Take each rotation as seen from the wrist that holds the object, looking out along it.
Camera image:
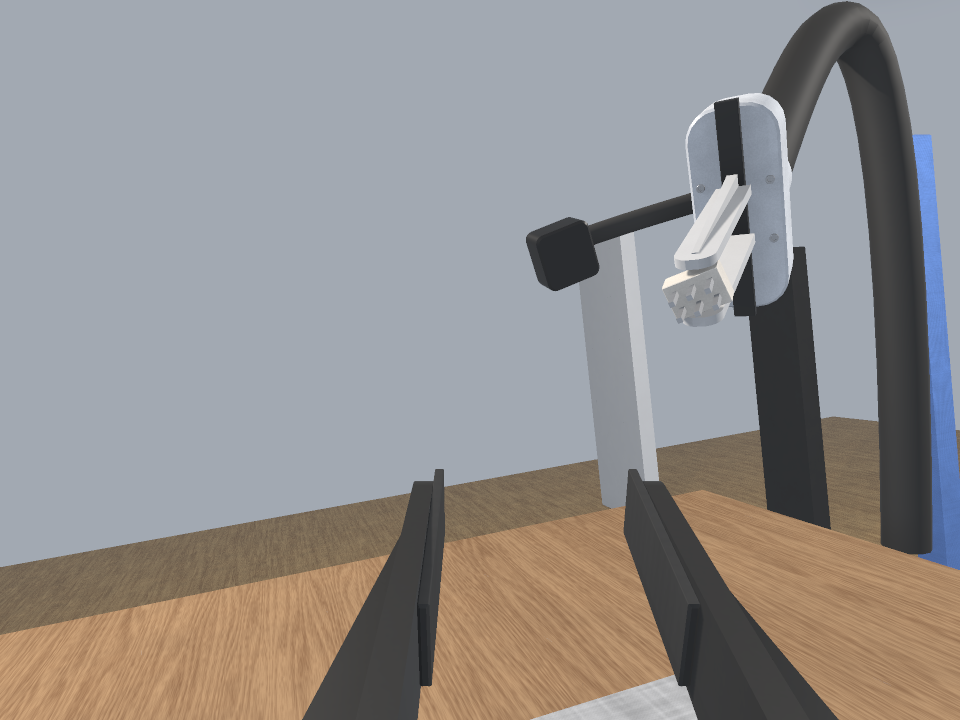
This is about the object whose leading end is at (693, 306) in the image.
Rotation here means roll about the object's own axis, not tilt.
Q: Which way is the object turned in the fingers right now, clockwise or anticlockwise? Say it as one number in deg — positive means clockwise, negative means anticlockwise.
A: 17
